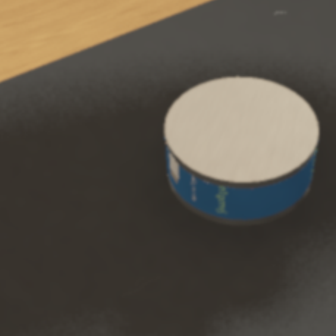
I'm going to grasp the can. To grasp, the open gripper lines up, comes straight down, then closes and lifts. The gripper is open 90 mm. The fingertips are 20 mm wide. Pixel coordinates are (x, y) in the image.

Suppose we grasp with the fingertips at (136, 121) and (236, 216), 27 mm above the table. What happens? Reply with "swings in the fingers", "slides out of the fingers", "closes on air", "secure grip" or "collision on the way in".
slides out of the fingers
